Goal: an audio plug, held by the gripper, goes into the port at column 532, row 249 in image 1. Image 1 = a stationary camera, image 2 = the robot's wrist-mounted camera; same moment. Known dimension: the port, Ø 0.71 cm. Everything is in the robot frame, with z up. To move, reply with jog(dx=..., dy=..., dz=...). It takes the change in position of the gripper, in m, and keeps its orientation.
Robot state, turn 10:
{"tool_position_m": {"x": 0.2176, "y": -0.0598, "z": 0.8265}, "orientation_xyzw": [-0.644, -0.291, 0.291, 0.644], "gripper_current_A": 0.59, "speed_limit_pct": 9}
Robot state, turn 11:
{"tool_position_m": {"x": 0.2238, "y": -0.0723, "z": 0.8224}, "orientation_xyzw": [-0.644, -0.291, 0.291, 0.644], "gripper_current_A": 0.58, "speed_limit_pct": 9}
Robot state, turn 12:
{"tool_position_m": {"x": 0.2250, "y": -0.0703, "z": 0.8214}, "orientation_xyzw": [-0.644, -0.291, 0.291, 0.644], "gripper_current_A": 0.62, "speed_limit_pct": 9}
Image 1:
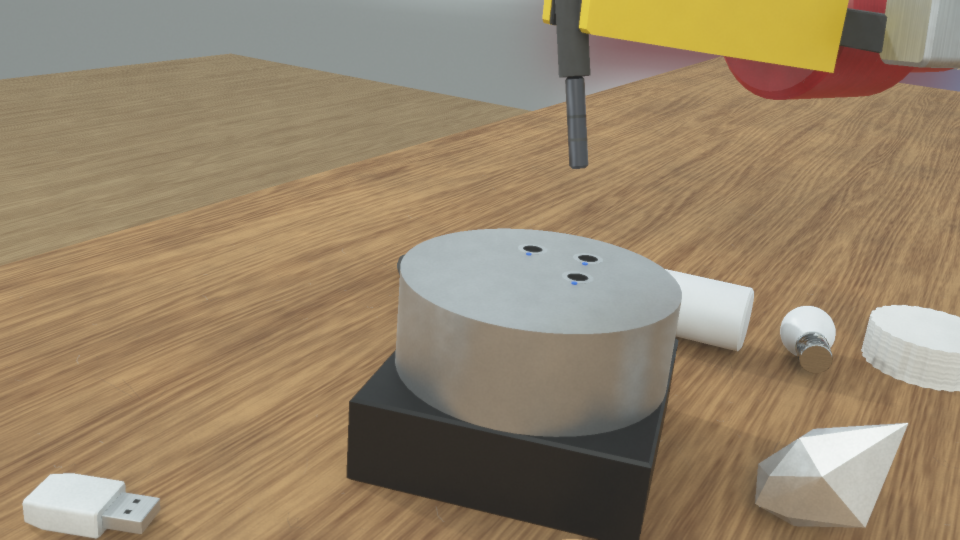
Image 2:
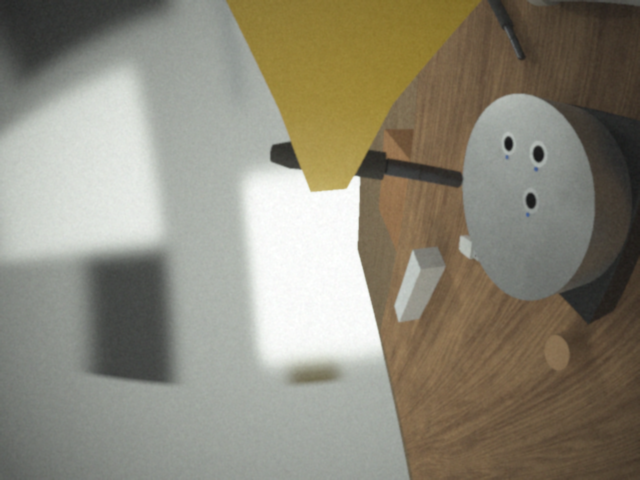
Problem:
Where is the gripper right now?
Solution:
{"x": 0.2250, "y": -0.0703, "z": 0.8214}

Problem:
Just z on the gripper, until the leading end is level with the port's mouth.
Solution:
jog(dx=0.0000, dy=0.0000, dz=-0.0351)

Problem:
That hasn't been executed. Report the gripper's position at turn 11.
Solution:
{"x": 0.2238, "y": -0.0723, "z": 0.8224}

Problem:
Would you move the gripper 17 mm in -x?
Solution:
jog(dx=-0.0170, dy=0.0000, dz=0.0000)
